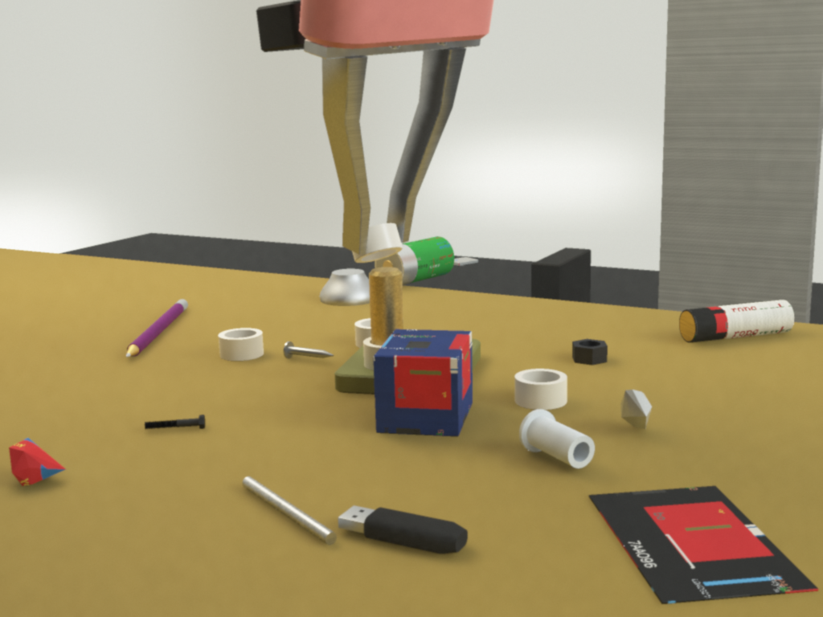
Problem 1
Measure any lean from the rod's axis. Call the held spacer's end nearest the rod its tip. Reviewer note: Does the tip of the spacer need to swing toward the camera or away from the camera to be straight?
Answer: The tip needs to swing 21° away from the camera.

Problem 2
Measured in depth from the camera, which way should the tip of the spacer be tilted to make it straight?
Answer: Away from the camera

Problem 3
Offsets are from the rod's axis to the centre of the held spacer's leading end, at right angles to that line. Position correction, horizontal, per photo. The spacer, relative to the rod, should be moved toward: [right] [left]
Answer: Right

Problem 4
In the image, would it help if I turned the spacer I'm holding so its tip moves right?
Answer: No

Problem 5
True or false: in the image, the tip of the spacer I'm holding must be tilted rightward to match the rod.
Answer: False
